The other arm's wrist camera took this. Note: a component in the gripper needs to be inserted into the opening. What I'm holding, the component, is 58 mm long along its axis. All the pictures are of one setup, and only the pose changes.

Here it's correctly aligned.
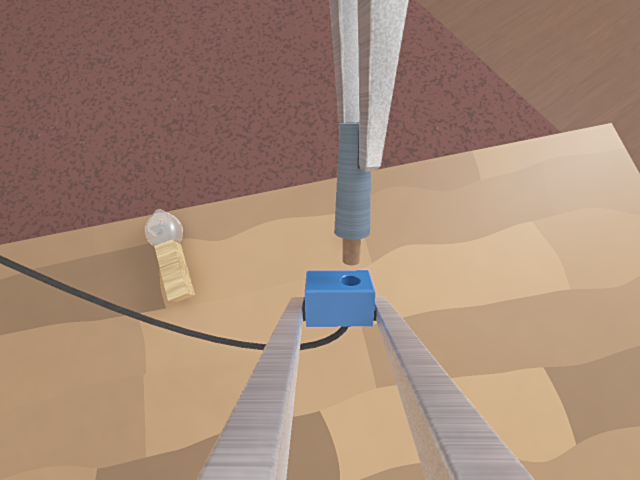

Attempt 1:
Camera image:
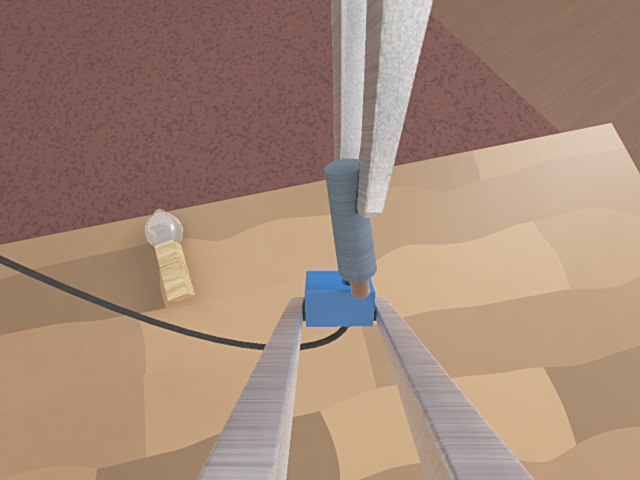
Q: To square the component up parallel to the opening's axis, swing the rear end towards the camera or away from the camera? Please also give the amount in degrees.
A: away, 15 deg
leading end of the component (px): (360, 291)

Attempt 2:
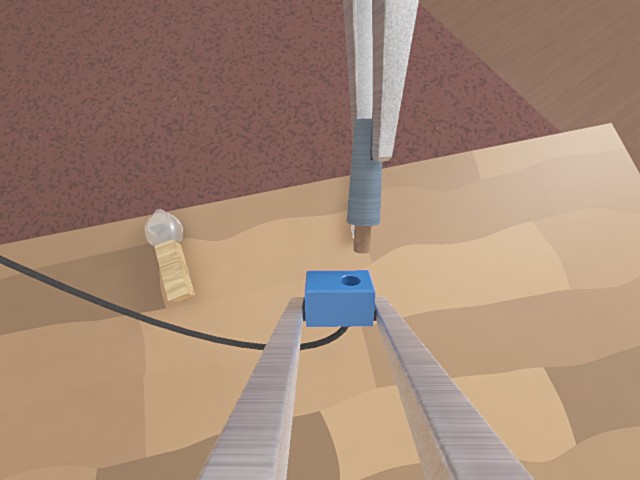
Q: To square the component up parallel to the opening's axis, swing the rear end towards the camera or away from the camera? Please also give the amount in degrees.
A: towards, 7 deg
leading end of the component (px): (361, 250)

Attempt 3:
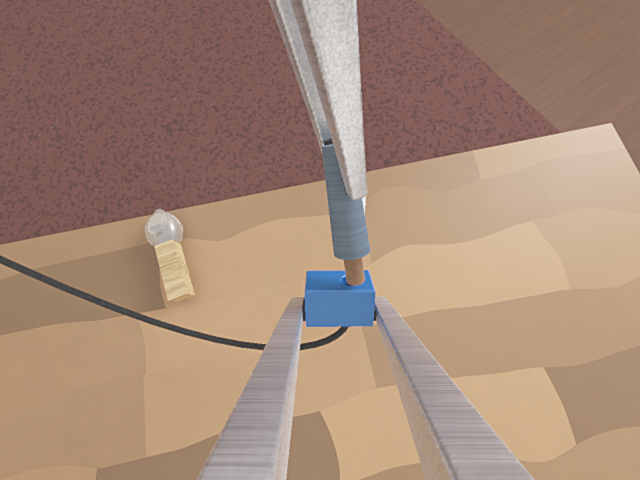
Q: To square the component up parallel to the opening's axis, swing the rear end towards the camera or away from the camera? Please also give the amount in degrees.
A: towards, 2 deg
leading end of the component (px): (355, 281)

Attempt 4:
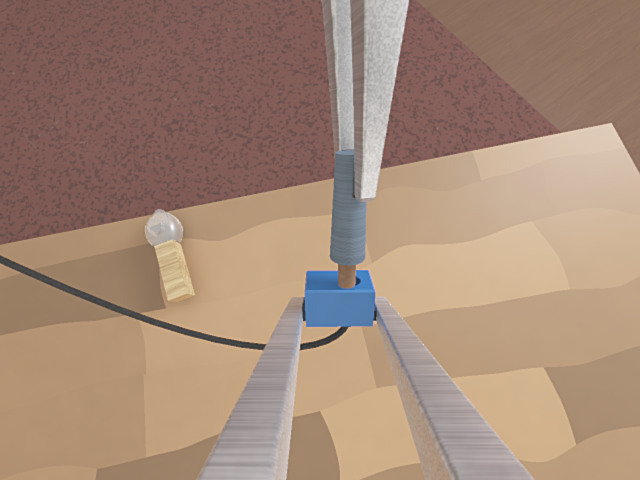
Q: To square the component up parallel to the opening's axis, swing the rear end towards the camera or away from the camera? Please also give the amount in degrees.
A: away, 1 deg
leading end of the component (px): (346, 283)

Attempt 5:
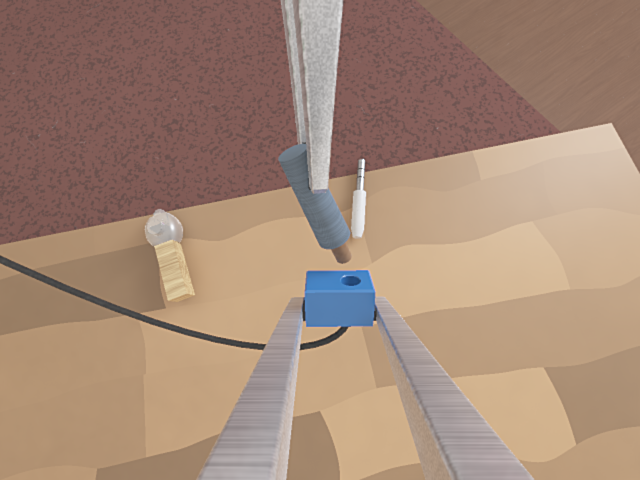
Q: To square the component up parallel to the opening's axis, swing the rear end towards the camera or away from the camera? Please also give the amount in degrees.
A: away, 18 deg
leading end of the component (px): (344, 257)

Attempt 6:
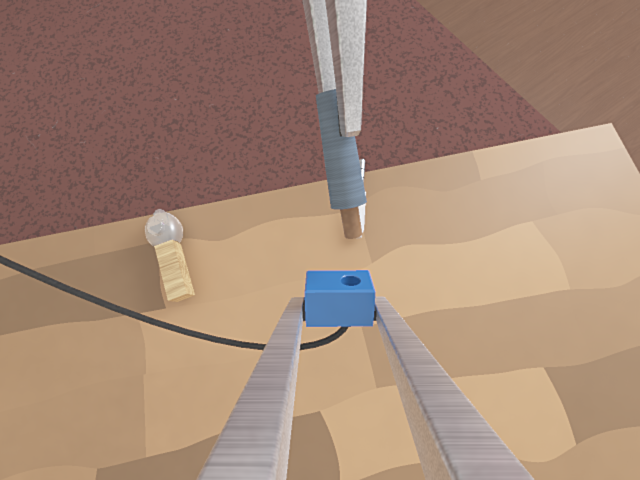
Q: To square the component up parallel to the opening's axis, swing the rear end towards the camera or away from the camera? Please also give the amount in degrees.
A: towards, 5 deg
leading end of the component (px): (353, 235)

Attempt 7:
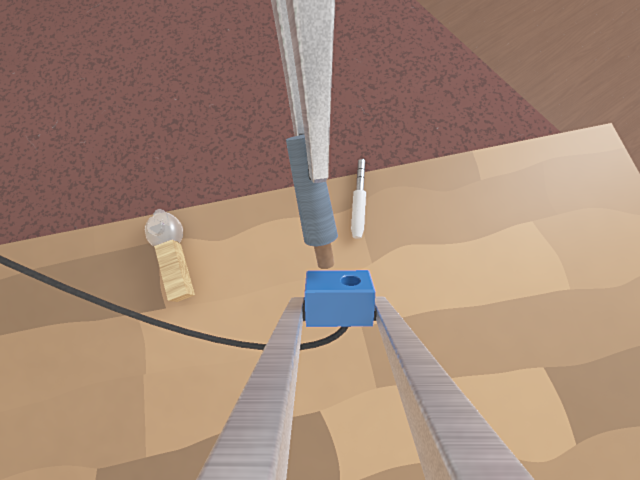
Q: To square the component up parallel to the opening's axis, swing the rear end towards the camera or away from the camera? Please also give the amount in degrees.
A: away, 3 deg
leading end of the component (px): (326, 264)
